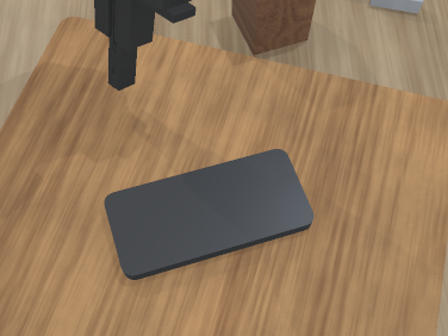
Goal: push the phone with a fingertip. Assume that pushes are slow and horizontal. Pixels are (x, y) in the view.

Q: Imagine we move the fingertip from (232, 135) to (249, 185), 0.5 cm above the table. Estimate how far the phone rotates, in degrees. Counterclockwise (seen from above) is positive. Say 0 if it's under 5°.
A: -18
